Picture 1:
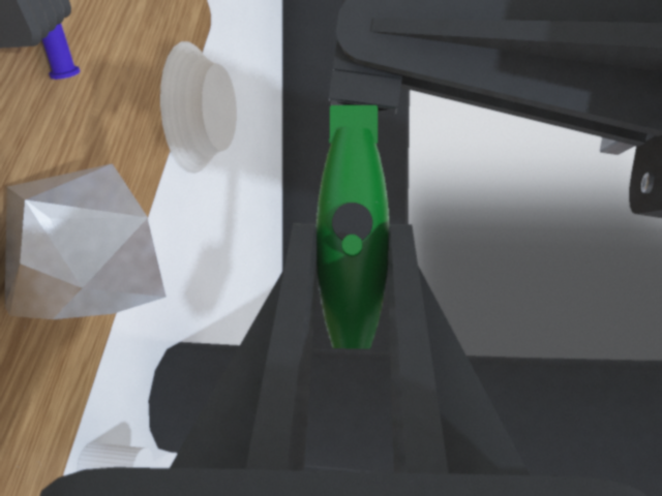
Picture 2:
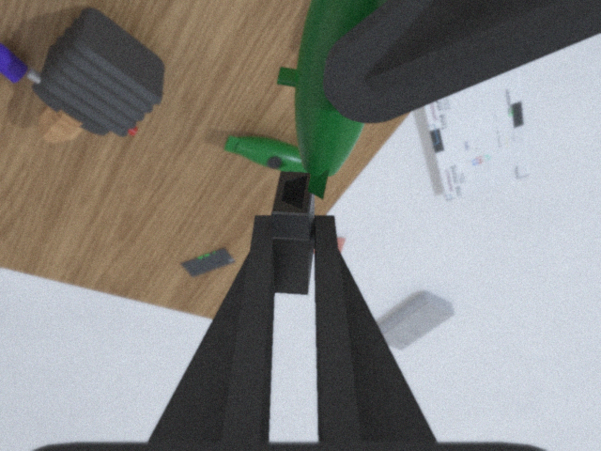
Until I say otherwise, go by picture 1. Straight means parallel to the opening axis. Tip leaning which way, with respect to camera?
Away from the camera.
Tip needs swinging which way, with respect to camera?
Toward the camera.
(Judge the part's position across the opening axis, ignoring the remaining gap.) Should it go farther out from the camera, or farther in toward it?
Farther out from the camera, 4.9 mm.
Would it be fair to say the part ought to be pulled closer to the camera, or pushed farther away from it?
pushed
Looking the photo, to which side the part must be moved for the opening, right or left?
Right
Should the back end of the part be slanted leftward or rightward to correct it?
It should be slanted leftward.
